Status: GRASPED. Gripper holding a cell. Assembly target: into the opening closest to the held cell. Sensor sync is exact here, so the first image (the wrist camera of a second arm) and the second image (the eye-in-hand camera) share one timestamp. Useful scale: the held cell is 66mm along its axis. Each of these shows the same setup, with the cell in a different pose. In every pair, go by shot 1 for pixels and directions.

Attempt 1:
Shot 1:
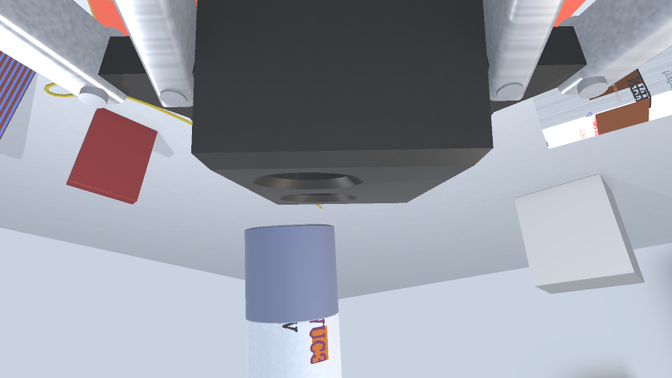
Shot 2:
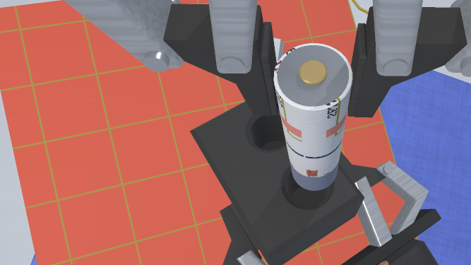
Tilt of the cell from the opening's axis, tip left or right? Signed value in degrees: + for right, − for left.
-2

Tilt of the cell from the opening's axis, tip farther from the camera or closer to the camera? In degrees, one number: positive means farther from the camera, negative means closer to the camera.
2

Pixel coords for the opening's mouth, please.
[308, 182]

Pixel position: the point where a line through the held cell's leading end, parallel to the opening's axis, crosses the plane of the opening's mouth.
[290, 183]

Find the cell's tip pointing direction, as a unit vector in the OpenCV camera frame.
[-0.05, -0.99, 0.15]

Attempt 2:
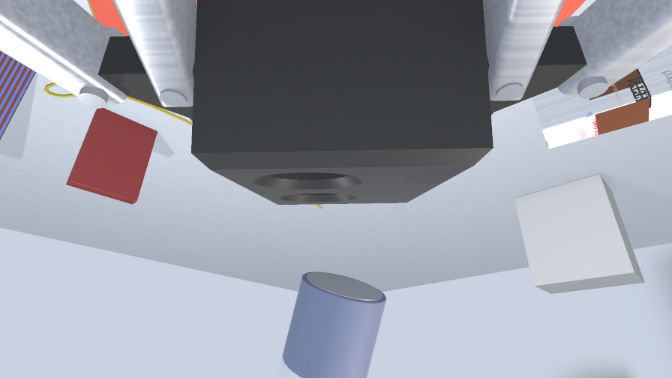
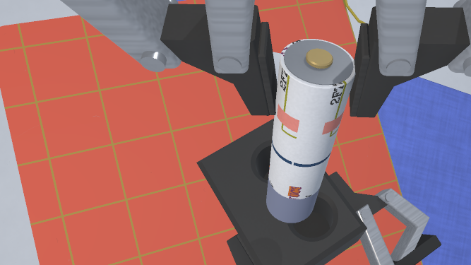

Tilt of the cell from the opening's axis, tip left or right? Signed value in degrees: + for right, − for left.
15

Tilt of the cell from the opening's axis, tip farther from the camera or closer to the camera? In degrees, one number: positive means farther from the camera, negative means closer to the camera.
-8

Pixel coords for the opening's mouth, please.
[308, 182]

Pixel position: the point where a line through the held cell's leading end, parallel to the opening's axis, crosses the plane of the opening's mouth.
[342, 184]

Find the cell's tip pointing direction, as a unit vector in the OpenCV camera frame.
[0.24, -0.97, 0.00]

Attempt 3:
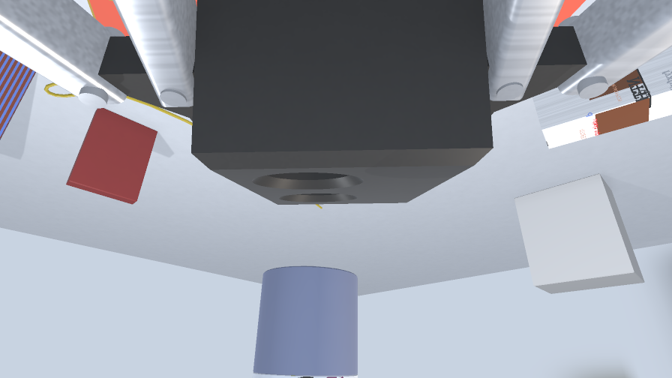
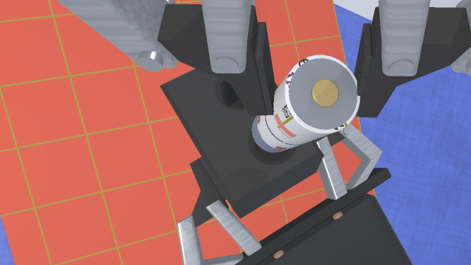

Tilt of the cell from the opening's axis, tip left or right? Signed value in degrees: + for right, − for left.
3

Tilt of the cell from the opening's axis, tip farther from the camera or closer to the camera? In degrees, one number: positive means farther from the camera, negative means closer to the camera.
16

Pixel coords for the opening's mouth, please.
[308, 182]

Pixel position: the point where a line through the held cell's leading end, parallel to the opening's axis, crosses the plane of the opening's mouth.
[310, 180]

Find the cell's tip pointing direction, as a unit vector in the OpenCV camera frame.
[0.02, -0.91, 0.41]
